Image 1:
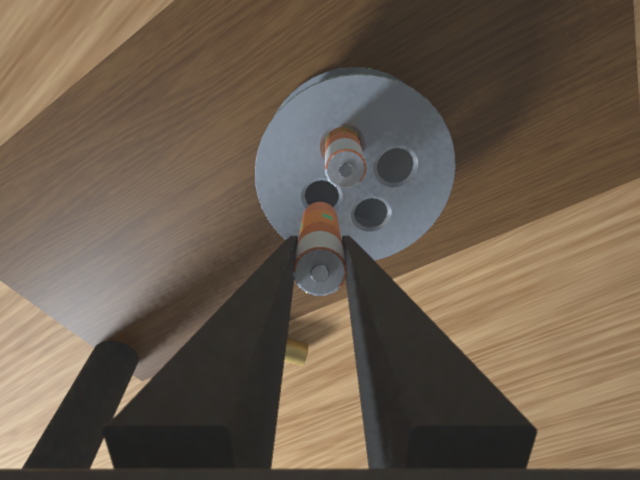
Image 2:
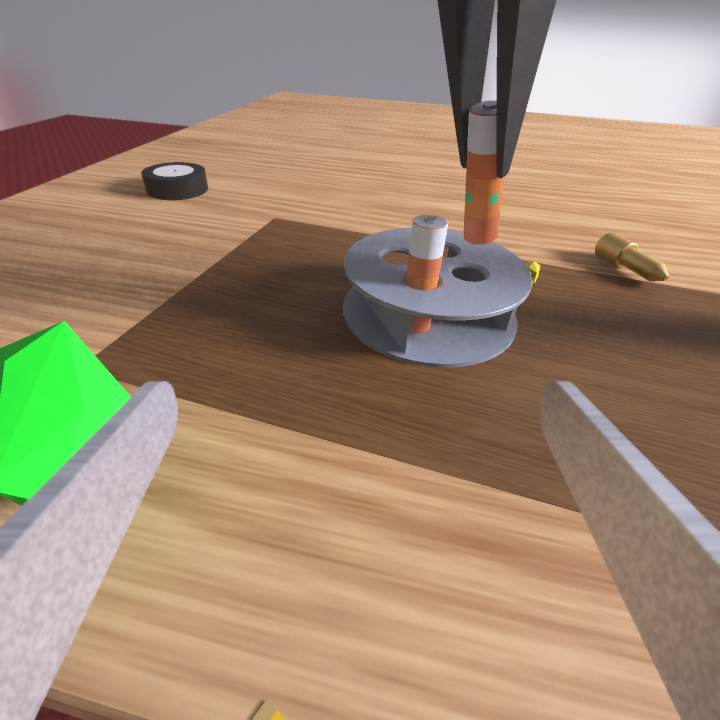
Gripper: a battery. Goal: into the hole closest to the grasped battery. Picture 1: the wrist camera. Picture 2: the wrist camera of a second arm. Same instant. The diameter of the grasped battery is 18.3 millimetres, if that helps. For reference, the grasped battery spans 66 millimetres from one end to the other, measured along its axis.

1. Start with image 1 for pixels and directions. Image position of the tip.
(319, 218)
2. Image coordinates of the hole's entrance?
(321, 197)
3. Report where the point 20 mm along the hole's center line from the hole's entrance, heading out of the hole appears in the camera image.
(321, 213)
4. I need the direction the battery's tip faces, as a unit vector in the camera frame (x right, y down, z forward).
[0.00, -0.34, 0.94]
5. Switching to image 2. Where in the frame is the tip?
(480, 235)
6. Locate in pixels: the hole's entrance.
(469, 271)
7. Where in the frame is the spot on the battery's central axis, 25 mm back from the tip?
(483, 192)
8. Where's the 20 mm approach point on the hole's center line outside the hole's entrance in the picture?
(476, 239)
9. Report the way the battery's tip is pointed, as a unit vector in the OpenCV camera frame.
[0.14, 0.67, 0.73]
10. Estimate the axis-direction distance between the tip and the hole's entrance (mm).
21.7
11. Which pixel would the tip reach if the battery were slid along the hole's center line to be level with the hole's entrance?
(472, 270)
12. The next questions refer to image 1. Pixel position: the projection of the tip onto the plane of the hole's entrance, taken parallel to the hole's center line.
(320, 200)
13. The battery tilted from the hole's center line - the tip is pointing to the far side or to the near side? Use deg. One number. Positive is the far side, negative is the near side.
12.8
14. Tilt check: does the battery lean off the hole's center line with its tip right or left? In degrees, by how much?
0.6° left
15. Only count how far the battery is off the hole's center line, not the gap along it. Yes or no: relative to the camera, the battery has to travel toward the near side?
Yes
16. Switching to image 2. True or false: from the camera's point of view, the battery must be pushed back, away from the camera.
False
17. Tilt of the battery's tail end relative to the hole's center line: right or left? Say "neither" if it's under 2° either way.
Left
